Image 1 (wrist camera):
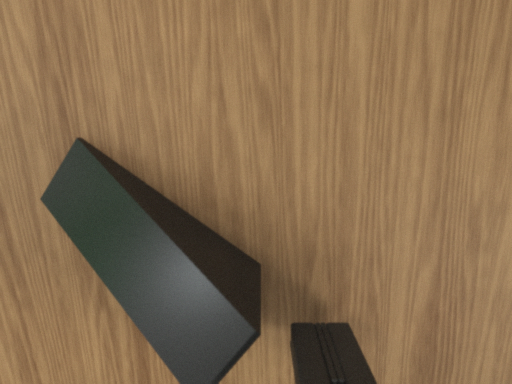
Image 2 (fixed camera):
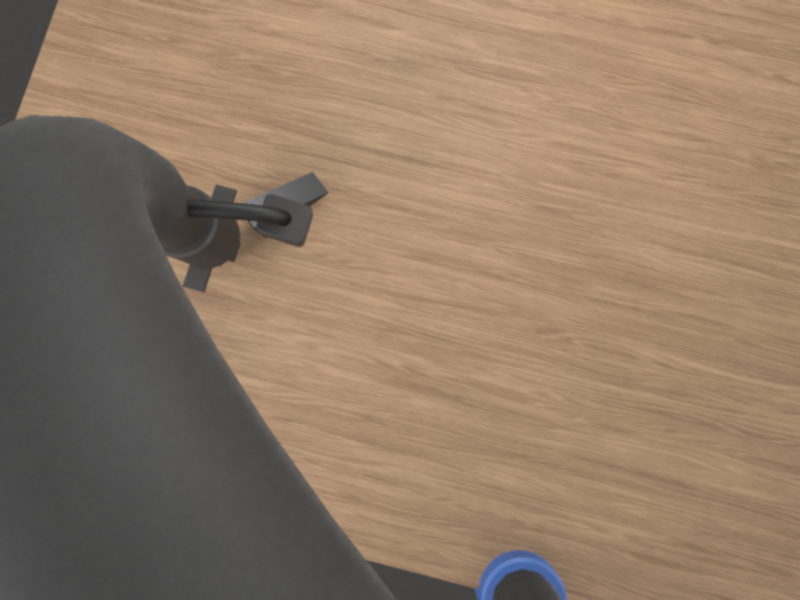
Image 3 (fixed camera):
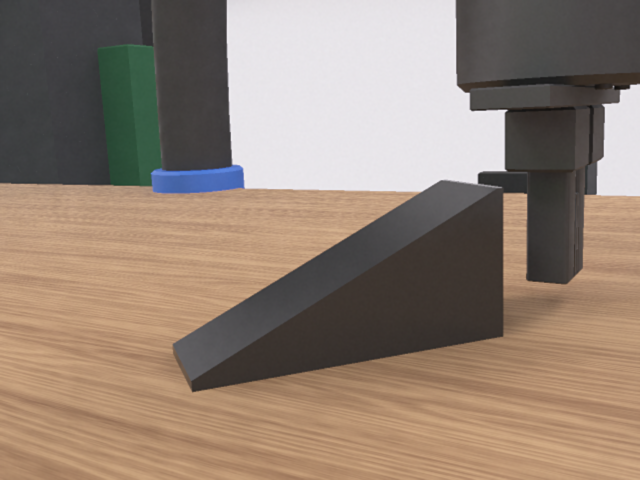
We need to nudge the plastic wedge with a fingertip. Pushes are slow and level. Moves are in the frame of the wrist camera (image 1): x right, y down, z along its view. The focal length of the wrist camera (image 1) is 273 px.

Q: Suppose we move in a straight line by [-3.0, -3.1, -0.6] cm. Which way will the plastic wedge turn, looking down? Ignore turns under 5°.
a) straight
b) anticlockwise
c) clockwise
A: b

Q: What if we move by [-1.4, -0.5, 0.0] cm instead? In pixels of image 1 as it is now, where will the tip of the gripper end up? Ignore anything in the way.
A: [286, 323]

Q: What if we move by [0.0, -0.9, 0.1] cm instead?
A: [319, 314]

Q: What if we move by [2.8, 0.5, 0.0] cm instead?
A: [384, 347]

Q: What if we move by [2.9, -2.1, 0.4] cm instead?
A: [381, 284]
